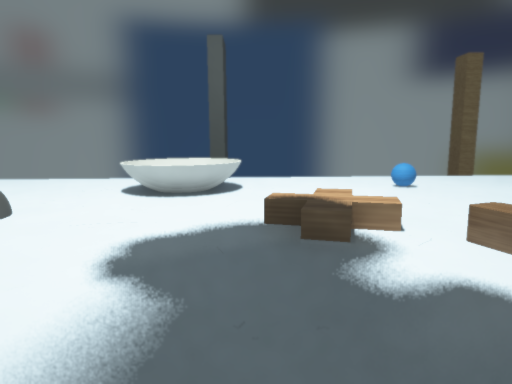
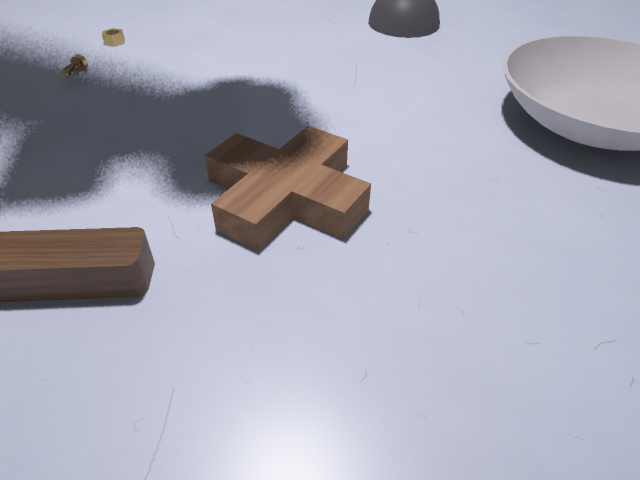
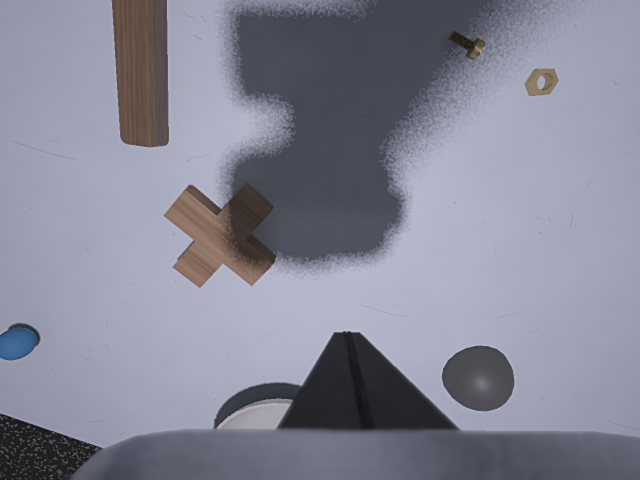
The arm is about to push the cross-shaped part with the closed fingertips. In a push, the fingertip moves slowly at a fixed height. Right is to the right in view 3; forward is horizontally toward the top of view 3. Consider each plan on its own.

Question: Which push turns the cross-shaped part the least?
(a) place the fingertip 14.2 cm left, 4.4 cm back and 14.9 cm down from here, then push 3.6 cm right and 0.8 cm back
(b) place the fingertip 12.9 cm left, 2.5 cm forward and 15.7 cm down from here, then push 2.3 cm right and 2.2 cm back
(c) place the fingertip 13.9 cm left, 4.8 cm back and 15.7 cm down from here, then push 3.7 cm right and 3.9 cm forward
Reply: (b)

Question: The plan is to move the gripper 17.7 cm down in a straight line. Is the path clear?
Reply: No.

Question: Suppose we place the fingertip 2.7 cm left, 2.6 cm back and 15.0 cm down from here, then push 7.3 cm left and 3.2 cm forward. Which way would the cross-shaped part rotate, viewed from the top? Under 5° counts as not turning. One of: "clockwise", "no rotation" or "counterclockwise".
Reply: counterclockwise

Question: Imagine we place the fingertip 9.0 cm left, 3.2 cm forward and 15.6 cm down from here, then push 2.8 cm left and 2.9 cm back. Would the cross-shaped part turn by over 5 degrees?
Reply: Yes.

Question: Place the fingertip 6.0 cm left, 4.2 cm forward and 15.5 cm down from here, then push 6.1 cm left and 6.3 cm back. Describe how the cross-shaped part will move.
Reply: It slides, and turns counterclockwise by about 45° (seen from above).

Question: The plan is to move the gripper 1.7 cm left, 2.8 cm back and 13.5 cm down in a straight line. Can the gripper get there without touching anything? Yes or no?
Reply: Yes

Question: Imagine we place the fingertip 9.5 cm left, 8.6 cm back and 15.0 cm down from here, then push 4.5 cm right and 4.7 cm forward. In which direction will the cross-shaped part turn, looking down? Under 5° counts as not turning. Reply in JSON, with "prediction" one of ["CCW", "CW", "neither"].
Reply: {"prediction": "CCW"}
